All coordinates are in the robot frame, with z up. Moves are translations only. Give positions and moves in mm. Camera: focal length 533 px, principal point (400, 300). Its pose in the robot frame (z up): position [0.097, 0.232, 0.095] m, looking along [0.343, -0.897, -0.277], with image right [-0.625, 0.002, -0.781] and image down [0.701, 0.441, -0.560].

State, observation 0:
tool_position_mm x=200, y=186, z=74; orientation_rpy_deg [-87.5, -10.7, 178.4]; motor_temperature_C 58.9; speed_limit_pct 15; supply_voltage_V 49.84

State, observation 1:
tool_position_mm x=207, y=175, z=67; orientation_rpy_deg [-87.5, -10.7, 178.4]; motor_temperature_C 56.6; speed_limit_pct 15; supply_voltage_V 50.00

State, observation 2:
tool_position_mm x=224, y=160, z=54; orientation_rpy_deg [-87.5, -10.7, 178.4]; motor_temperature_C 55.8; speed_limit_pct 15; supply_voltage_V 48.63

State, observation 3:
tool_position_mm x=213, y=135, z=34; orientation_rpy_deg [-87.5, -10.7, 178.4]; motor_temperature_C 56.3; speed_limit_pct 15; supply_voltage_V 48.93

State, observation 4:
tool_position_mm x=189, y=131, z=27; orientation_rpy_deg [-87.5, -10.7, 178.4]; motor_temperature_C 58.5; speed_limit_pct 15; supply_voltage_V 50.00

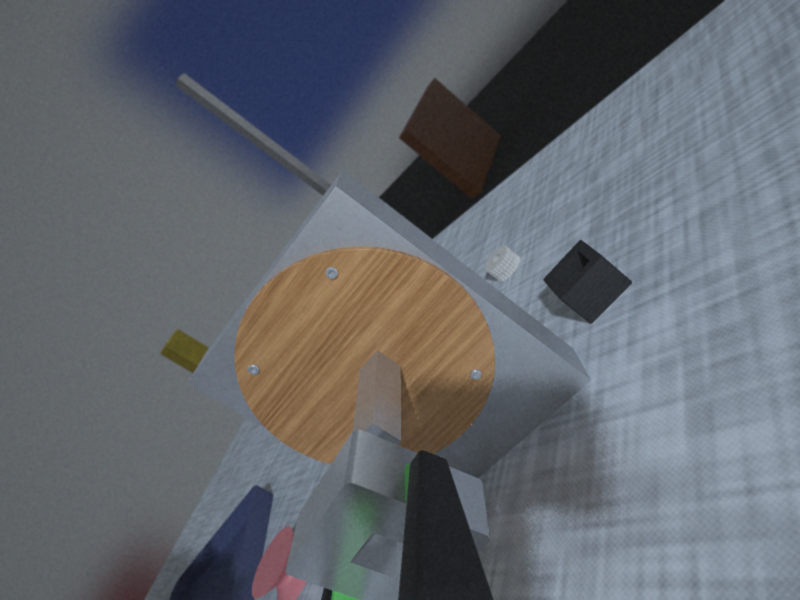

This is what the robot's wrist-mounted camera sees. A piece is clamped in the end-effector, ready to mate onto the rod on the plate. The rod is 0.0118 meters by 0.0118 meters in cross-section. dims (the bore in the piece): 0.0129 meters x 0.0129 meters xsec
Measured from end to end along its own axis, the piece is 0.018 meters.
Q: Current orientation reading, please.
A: [-87.5, -10.7, 178.4]
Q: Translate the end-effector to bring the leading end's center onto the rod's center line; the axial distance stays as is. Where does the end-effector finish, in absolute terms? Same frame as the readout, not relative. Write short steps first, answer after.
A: Now at x=189, y=131, z=27
Move by x=7, y=0, z=0
x: 189 + 7 = 196
y: 131 + 0 = 131
z: 27 + 0 = 27
Answer: x=196, y=131, z=27
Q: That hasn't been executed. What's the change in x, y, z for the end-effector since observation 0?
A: x=-11, y=-55, z=-47
